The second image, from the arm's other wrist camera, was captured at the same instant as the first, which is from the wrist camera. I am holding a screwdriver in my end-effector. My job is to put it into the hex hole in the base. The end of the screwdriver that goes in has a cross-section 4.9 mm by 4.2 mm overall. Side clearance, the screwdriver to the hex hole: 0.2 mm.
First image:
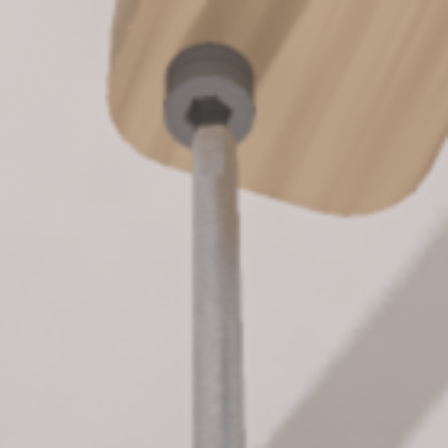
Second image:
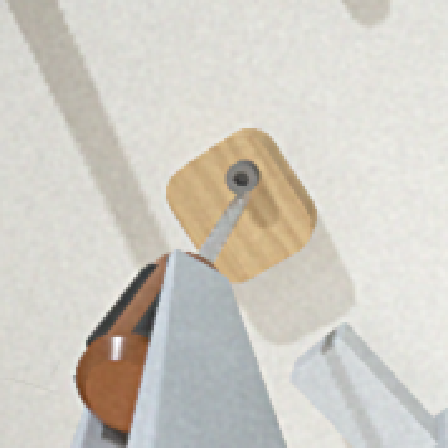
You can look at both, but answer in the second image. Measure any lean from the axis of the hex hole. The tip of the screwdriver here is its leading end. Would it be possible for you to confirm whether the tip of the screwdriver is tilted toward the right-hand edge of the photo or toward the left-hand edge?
It is tilted toward the left-hand edge.
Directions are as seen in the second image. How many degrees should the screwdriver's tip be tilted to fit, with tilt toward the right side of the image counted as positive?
2°
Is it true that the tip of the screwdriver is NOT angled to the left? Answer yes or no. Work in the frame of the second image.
no
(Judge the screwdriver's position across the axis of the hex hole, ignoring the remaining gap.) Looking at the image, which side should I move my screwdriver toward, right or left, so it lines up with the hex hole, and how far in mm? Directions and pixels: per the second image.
Left, 3.0 mm
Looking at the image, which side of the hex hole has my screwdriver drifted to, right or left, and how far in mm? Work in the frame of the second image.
Right, 3.0 mm
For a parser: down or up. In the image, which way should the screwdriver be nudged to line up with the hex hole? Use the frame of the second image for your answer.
up
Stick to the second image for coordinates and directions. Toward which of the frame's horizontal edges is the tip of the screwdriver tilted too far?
Toward the top edge
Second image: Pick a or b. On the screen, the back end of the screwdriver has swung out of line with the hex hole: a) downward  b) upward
a
